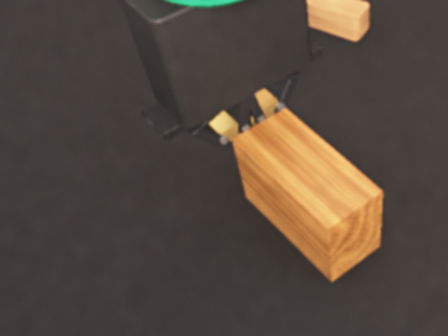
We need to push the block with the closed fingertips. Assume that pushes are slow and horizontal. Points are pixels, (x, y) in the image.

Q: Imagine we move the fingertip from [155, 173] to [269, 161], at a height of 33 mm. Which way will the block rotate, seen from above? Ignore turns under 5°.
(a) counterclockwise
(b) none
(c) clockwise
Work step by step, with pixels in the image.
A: In the image, it goes mostly right.
The center of mass is at [308, 194]. Projected to the push's height, it's at [307, 186].
The push's line passes above the center of mass.
Pushing right, above the center of mass, turns it clockwise.
Answer: c
